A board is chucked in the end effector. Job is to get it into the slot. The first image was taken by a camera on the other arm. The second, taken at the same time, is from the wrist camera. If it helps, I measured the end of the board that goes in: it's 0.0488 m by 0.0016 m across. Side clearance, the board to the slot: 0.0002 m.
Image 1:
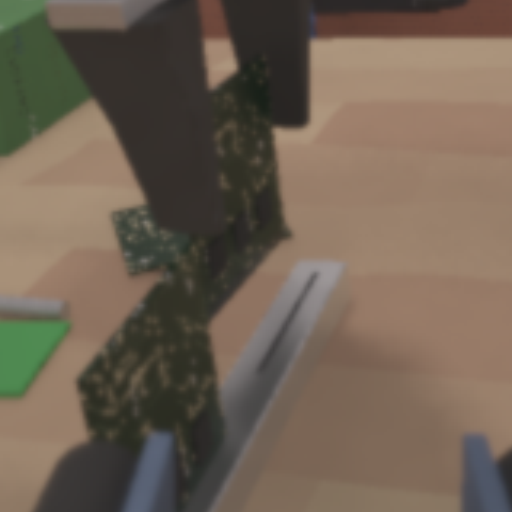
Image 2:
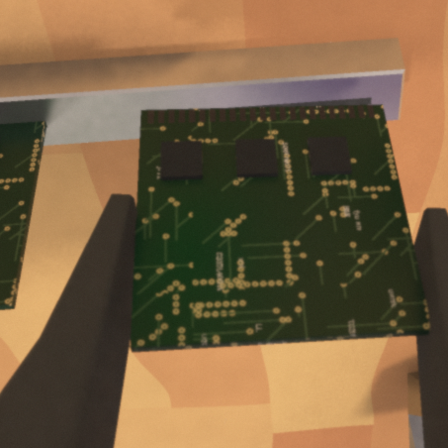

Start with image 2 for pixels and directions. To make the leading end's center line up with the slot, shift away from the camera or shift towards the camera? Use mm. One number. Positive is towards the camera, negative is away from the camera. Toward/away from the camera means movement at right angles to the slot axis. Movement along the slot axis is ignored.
-10.4

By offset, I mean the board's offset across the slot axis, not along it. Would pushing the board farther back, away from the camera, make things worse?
No

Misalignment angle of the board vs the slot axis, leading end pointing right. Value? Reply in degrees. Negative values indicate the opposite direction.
-1

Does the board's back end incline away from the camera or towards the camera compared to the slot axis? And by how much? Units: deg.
0°

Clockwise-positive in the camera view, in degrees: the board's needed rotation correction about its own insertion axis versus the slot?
-5°

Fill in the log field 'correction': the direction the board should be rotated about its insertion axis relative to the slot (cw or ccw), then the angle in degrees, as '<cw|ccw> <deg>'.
ccw 5
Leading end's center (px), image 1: (247, 277)
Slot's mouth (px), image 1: (289, 318)
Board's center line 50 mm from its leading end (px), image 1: (223, 97)
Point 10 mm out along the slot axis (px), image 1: (285, 285)
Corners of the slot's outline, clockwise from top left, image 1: (313, 272), (319, 272), (262, 372), (255, 371)
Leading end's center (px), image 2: (263, 109)
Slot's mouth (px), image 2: (262, 108)
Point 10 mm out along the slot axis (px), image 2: (264, 140)
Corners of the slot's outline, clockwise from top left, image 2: (151, 113), (370, 97), (370, 104), (153, 119)
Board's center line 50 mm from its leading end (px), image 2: (282, 322)
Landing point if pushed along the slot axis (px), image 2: (261, 71)
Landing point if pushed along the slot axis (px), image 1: (253, 314)

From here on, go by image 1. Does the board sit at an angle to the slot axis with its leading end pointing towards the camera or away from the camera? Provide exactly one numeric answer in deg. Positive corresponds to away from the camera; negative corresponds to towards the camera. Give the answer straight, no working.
-1
